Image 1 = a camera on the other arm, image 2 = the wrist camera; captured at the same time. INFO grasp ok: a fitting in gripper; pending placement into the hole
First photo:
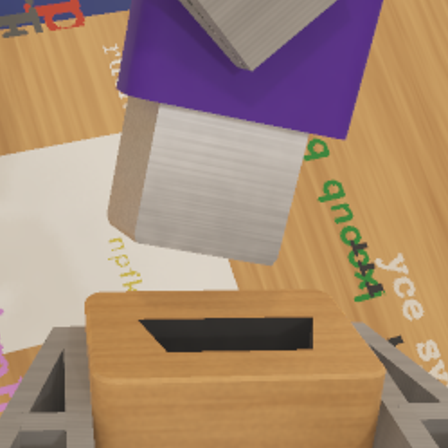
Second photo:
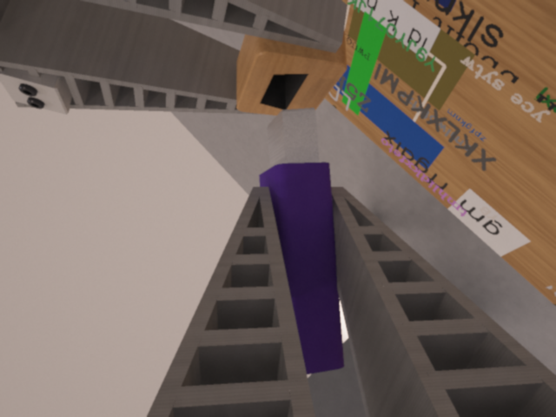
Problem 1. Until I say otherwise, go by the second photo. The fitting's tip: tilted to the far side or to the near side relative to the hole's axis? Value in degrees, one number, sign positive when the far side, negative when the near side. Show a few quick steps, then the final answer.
If it were straight, the fitting would be seen about 64° from end-on
It's seen about 75° from end-on
Its tail end leans 75 - 64 = 11° to the far side, so its tip points to the near side
Final answer: -11
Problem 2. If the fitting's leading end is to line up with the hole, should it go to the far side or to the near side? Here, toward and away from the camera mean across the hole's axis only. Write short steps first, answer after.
The second photo: tip at (288, 117), hole at (281, 91)
The first photo: tip at (198, 246), hole at (232, 333)
Let g be the gap along the axis, d the offset away from the second photo's camera, and s the offset to the right in the second photo
s ≈ 1.7 mm
In the second photo it looks 6.8 mm out along the axis: 0.87 g + 0.5 d = 6.8
In the first photo it looks -4.4 mm across the axis (right is positive): 0.87 d - 0.5 s = -4.4
Solving: g = 10.2 mm, d = -4.1 mm
Final answer: Far side
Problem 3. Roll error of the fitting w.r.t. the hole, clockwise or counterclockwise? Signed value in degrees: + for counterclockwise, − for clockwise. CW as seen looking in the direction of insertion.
1
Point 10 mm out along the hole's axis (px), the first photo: (239, 248)
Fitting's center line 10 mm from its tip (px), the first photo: (219, 152)
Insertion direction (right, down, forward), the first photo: [-0.03, 0.89, 0.45]
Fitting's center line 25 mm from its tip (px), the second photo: (294, 211)
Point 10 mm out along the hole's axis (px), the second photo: (282, 124)
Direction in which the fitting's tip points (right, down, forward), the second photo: [-0.07, -1.00, 0.04]
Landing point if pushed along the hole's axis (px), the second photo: (287, 83)
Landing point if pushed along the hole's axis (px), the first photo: (193, 333)
